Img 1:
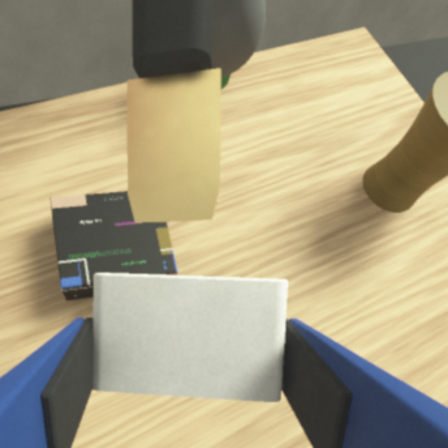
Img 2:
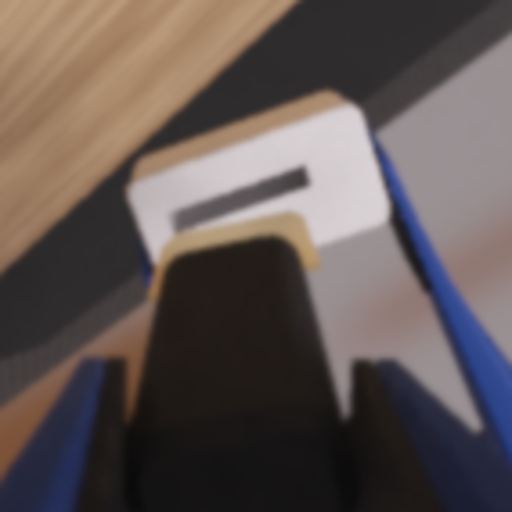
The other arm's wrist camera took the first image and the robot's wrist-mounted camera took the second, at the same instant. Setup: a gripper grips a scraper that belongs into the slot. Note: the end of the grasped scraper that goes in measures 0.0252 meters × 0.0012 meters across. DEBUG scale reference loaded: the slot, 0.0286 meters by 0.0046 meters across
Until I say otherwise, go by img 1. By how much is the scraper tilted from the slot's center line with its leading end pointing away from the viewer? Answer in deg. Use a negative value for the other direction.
-0.3
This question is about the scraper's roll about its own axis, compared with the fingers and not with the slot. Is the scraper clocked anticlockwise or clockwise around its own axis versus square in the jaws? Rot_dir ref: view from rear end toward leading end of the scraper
anticlockwise
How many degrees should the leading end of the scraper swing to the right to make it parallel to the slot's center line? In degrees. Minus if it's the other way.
-2.2
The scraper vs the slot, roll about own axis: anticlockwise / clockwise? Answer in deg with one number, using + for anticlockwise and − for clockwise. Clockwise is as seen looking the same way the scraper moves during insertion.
-6.9
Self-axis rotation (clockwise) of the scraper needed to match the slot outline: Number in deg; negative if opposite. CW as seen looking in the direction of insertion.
-6.9
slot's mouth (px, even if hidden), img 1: (178, 277)
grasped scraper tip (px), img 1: (172, 221)
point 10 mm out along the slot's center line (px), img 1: (180, 240)
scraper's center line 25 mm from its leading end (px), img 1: (172, 125)
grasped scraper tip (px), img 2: (233, 223)
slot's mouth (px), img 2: (238, 200)
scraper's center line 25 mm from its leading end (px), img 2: (233, 260)
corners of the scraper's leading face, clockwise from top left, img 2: (177, 234), (289, 209), (289, 213), (177, 237)
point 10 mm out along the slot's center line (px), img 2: (241, 210)
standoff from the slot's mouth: 14.8 mm
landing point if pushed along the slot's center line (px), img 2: (229, 207)
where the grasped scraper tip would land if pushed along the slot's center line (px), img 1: (170, 276)
